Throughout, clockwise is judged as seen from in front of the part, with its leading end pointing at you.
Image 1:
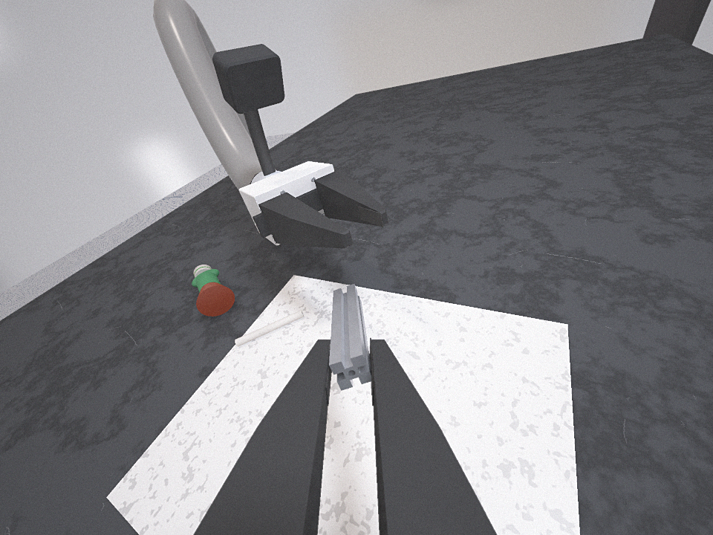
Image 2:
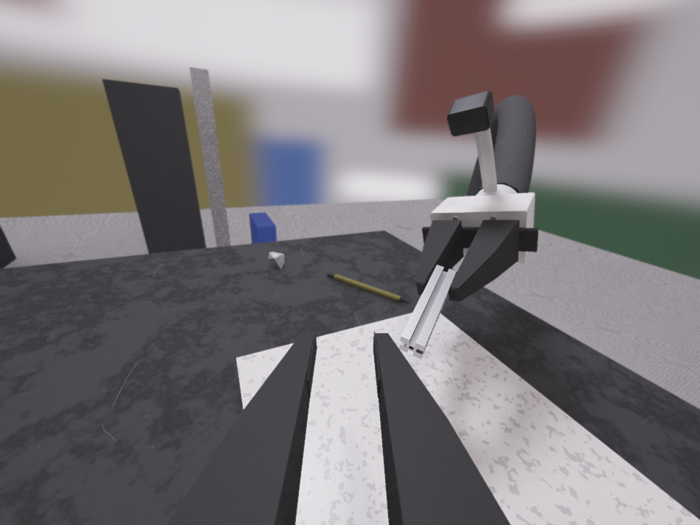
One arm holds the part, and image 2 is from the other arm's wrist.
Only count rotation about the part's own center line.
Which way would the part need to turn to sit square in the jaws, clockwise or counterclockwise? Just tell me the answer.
Counterclockwise

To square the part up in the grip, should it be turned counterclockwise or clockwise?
Counterclockwise
